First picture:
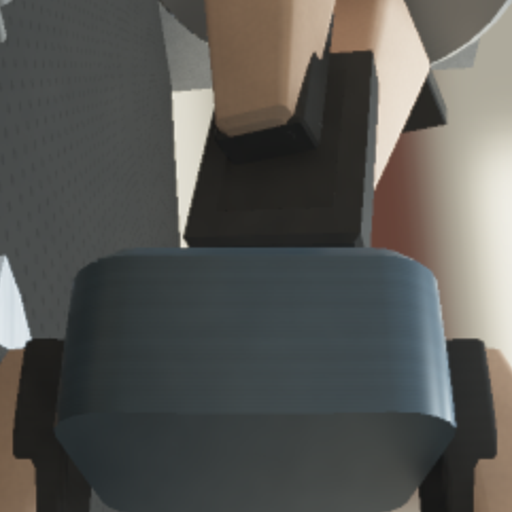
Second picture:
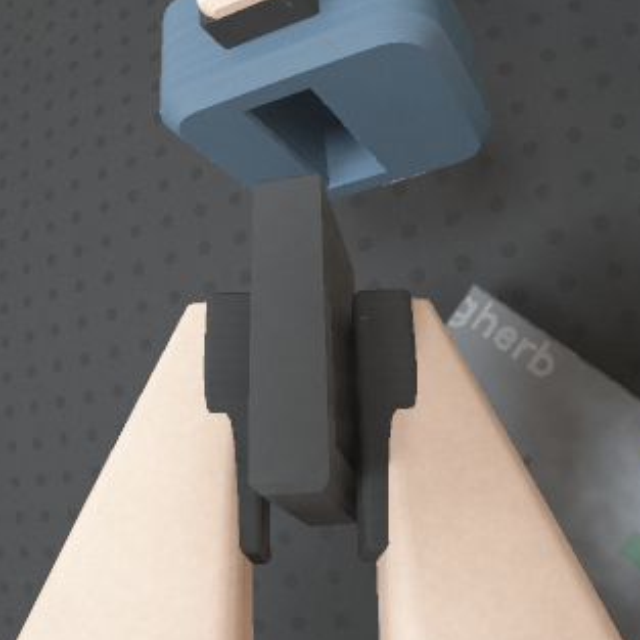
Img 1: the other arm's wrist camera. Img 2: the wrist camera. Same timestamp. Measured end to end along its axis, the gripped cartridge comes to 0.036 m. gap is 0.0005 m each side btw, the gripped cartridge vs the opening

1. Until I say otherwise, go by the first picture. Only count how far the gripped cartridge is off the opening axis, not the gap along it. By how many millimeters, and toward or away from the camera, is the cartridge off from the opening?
2 mm away from the camera.

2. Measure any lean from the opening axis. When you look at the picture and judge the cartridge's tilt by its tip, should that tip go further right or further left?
The tip should go further right.

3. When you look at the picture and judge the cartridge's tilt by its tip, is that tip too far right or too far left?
The tip is too far left.

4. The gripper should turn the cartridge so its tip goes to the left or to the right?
So the tip goes to the right.

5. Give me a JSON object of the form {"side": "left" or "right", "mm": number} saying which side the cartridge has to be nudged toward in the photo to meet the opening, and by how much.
{"side": "left", "mm": 2}

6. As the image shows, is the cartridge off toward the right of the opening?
Yes

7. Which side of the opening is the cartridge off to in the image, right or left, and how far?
Right, 2 mm
